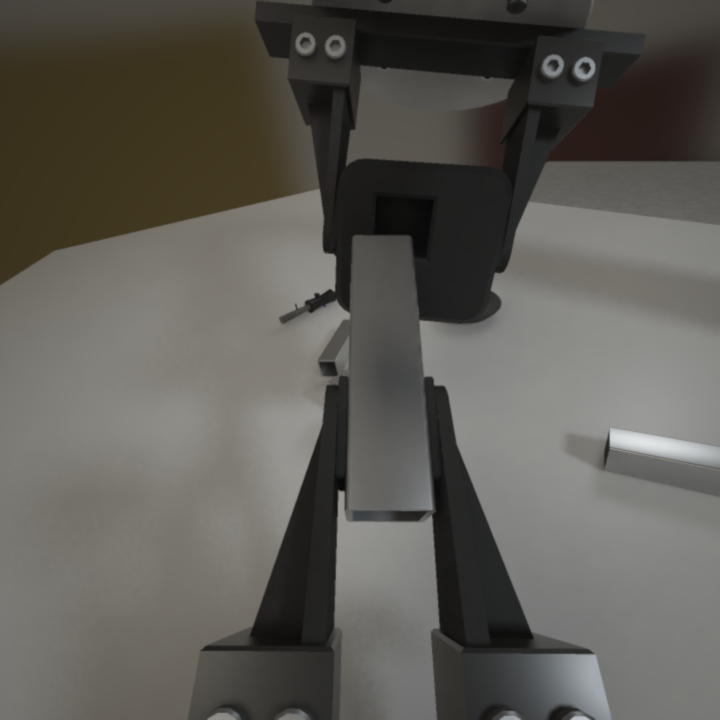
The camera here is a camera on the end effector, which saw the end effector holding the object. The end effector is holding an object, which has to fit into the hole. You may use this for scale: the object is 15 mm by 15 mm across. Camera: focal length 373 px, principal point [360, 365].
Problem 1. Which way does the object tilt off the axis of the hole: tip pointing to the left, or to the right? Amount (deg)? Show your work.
Tip at [380, 258]
50 mm back along its center line: [385, 441]
If it were straight, that would be at [367, 329]
The difference has a component of 18.9 px to the right
At about 5.86 px/mm, that's 18.9 / 5.86 = 3.2 mm
Its rear end leans asin(3.2 / 50) = 4° that way, so its tip points to the left
Final answer: Left, 4°

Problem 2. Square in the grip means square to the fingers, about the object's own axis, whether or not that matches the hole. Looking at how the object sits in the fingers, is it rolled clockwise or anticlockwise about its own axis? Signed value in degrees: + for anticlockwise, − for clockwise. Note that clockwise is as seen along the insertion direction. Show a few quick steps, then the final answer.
Across its tip, its midline runs from [352, 257] to [409, 258]
Square in the fingers, that would run from [352, 257] to [409, 258]
So it's rolled about 0°
Final answer: 0

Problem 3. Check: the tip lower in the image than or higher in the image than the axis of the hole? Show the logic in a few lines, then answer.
Tip at [380, 258], hole at [402, 228]
Gap along the axis ≈ 8.2 mm
Pushed straight in, it lands at [381, 252]
Its miss has a component of 24.0 px toward the bottom of the picture
Scale that way ≈ 3.74 px/mm
Offset = 24.0 / 3.74 = 6.4 mm
Final answer: Lower

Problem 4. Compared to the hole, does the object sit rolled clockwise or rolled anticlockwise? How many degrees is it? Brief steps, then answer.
Across its tip, its midline runs from [352, 257] to [409, 258]
Matched to the hole, that would run from [352, 257] to [409, 259]
So it's rolled about 2° anticlockwise
Final answer: Anticlockwise, 2°

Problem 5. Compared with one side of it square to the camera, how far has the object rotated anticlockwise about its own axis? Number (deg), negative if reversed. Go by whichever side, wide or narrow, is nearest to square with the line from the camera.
-4

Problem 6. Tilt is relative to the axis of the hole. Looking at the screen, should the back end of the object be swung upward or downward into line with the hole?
upward

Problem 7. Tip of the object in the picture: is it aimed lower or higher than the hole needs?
higher

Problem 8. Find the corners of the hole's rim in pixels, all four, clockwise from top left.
[376, 195], [434, 199], [426, 259], [372, 255]

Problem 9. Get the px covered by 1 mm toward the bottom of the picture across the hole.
3.9

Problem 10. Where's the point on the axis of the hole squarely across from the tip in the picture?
[402, 232]
